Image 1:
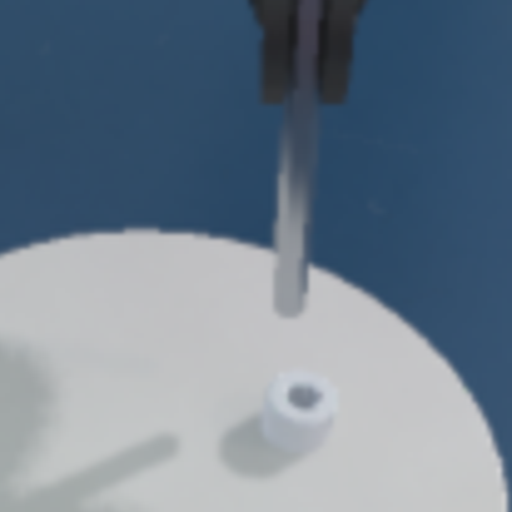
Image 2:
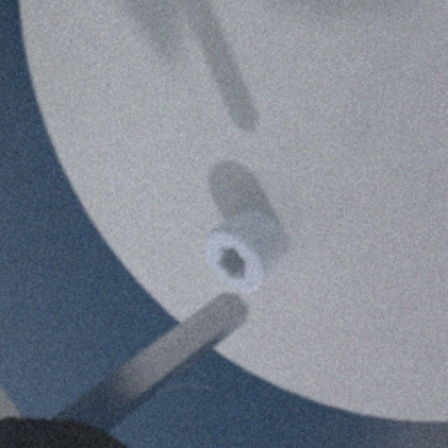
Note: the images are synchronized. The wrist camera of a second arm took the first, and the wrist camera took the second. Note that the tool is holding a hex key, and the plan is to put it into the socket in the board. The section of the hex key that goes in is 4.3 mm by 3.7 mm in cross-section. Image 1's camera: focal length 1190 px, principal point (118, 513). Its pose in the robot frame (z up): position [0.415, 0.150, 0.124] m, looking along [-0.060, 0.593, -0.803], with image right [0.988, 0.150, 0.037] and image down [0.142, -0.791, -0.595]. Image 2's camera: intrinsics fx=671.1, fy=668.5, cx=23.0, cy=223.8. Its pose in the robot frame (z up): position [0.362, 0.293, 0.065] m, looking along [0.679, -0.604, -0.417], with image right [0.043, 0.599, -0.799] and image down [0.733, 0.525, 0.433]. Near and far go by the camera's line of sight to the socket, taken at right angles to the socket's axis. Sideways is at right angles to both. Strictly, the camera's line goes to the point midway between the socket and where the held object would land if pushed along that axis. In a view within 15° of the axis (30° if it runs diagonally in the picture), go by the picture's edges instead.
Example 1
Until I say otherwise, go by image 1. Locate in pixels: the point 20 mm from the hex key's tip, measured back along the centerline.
(297, 175)
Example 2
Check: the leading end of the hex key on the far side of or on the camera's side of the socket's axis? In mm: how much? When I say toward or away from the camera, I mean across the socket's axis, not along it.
7 mm to the far side
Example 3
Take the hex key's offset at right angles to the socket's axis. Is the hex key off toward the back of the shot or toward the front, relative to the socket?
Toward the back
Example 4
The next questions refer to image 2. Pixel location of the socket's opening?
(230, 262)
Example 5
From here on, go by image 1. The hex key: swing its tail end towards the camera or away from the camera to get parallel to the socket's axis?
towards
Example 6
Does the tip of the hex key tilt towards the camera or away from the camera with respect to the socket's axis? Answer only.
towards
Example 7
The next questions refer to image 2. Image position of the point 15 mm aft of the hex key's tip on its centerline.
(151, 370)
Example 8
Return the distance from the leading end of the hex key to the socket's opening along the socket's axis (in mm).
8
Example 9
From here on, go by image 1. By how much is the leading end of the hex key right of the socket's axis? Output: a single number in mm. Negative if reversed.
-4
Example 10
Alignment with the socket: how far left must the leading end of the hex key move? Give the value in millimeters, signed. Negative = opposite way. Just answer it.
-4
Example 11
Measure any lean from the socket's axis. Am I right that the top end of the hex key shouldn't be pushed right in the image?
No
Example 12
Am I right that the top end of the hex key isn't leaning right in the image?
Yes
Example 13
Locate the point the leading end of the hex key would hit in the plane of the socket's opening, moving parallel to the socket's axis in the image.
(279, 354)
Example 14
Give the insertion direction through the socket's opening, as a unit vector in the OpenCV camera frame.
[-0.04, 0.59, 0.80]
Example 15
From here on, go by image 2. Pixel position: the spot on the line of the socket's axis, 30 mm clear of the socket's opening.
(52, 382)
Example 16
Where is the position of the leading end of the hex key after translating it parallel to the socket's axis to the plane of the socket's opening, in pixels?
(280, 274)
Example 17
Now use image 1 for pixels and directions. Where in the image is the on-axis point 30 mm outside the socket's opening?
(346, 213)
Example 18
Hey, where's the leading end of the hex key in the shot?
(288, 310)
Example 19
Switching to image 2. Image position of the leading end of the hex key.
(235, 306)
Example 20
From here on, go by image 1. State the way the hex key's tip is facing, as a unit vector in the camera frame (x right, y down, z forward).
[0.06, 0.66, 0.75]
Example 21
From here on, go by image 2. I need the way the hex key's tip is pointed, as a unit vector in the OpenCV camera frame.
[0.76, -0.39, 0.52]
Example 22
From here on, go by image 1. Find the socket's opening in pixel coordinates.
(302, 395)
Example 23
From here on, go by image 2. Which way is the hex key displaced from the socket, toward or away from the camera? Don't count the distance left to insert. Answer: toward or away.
toward
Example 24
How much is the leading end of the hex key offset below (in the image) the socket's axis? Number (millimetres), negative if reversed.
5
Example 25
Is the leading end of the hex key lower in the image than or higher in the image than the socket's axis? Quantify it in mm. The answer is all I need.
5 mm lower
